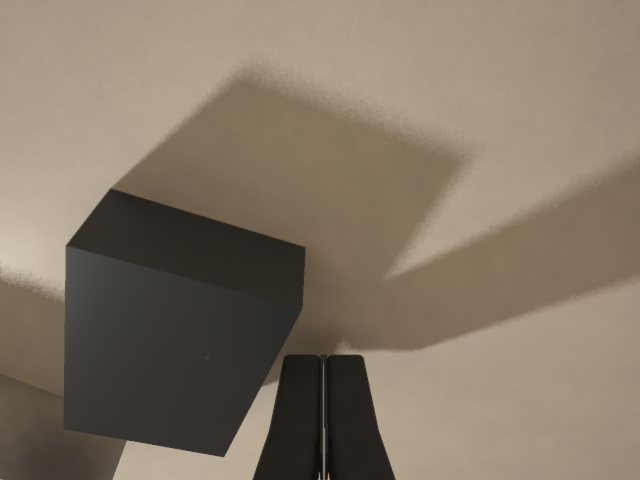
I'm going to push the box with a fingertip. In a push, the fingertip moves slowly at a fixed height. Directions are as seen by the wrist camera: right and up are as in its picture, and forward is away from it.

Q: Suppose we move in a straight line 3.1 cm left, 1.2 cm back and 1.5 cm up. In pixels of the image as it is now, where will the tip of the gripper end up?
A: [203, 336]

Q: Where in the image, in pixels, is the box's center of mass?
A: [176, 344]

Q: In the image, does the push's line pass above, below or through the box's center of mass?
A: Above it

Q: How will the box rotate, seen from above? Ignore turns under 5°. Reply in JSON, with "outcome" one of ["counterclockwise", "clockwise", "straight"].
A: {"outcome": "counterclockwise"}

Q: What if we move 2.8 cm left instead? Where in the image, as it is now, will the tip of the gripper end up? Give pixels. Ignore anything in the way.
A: [225, 379]

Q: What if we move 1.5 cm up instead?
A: [323, 326]
